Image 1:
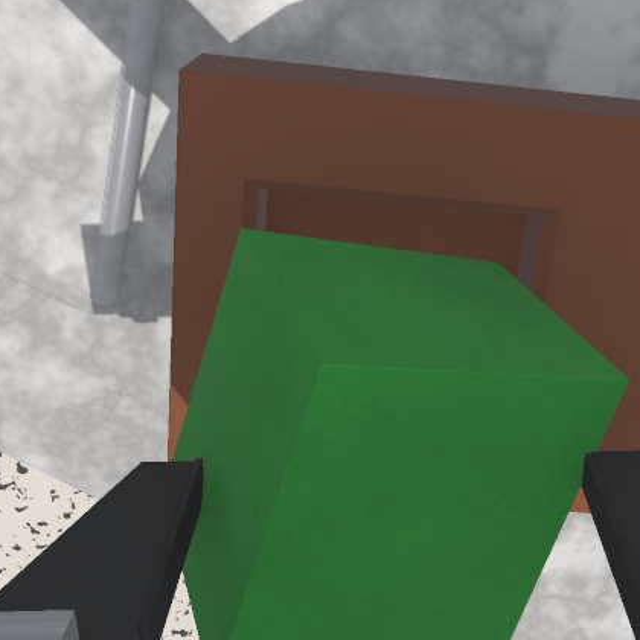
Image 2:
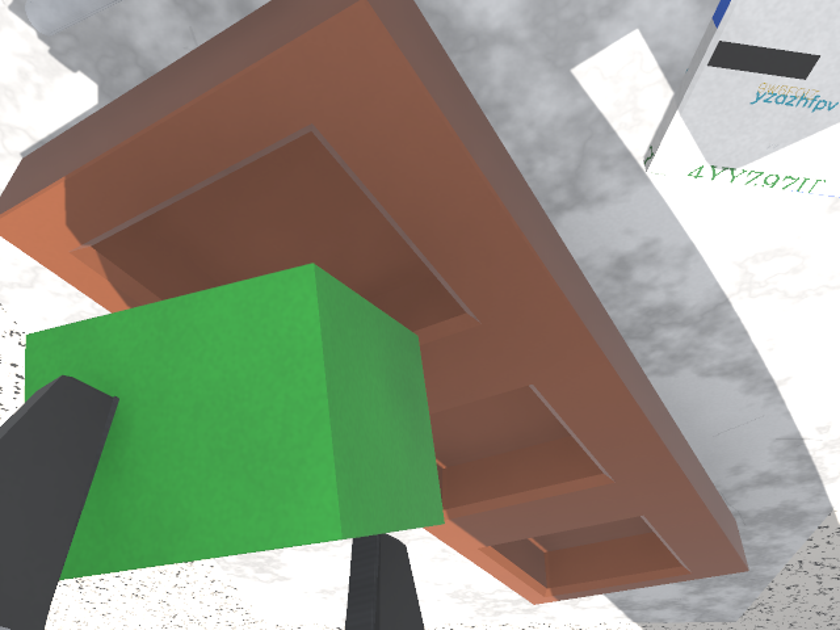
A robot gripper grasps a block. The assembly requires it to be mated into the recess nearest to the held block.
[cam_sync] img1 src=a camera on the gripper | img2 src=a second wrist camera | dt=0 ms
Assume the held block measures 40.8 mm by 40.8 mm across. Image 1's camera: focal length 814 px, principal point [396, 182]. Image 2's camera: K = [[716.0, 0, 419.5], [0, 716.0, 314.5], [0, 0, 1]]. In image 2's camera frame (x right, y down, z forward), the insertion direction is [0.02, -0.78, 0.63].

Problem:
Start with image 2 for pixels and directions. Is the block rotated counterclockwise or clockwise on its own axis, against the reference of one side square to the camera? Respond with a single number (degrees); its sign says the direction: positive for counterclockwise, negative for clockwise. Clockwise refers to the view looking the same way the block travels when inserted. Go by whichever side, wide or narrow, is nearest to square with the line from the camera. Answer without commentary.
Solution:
+29

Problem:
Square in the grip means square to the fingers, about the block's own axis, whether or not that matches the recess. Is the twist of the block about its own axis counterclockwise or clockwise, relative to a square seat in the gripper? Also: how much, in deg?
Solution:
clockwise, 21 degrees

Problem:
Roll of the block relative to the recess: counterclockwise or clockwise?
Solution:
clockwise

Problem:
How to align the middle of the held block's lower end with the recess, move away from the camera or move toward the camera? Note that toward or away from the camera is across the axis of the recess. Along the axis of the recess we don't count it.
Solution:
away

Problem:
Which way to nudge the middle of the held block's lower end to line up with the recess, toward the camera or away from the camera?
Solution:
away

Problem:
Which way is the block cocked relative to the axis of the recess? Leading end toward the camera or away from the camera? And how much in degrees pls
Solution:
toward, 20 degrees

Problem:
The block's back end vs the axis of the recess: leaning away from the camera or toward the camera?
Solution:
away

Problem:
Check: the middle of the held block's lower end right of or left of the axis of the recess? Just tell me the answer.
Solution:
left

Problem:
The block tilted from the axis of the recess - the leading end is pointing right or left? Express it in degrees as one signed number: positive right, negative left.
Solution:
-15

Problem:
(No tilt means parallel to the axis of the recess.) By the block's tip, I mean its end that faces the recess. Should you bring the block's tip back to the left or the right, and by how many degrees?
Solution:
The right, 15°

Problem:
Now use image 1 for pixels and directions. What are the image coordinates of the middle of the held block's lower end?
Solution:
[336, 372]

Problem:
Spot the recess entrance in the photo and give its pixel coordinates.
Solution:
[387, 336]

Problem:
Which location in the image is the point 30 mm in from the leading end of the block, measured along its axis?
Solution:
[429, 521]

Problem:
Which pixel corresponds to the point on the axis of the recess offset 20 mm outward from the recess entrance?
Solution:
[388, 405]

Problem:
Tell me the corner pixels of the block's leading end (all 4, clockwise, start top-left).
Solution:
[240, 227], [497, 262], [410, 483], [162, 492]

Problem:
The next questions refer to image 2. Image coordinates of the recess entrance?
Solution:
[285, 289]

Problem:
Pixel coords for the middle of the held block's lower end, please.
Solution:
[247, 334]

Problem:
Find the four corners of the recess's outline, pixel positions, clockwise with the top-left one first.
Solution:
[86, 255], [309, 140], [466, 321], [269, 390]

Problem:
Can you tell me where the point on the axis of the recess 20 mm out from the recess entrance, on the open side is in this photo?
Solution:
[267, 388]

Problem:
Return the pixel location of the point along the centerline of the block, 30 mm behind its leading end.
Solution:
[262, 544]

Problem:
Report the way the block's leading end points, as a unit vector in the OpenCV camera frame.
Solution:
[-0.14, -0.95, 0.28]

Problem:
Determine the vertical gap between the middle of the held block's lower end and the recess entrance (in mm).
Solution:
15.4 mm

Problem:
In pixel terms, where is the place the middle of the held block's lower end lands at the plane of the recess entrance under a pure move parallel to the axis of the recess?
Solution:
[263, 259]

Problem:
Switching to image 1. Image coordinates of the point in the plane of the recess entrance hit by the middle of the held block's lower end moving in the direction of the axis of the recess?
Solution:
[341, 322]
